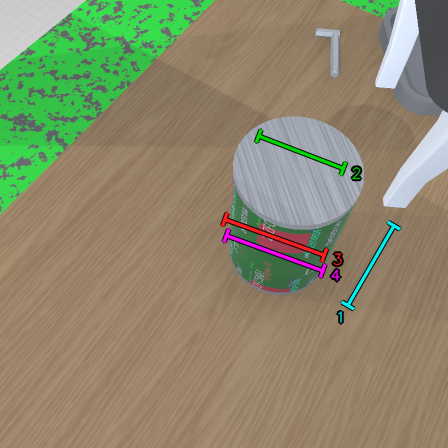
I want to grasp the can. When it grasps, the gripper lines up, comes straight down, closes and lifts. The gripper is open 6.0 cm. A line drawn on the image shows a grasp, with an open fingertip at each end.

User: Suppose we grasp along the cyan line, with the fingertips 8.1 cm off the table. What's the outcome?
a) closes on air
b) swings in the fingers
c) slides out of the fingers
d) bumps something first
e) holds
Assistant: a
